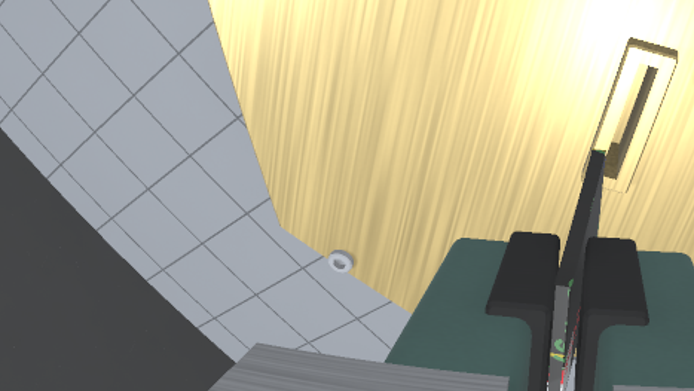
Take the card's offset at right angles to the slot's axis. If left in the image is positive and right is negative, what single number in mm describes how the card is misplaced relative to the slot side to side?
+4.4 mm

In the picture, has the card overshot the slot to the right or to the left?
It has overshot to the left.

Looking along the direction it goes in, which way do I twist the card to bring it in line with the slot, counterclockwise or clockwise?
Twist it 13° clockwise.

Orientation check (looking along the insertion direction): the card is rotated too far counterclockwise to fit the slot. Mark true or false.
True

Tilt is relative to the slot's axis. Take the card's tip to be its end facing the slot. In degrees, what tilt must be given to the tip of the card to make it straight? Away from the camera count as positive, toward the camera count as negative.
-2°

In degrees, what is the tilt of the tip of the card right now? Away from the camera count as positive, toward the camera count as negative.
+2°

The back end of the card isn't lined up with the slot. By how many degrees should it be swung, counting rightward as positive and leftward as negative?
+4°

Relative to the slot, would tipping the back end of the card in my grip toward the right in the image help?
Yes

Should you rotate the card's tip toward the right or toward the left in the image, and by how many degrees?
Toward the left, 4°
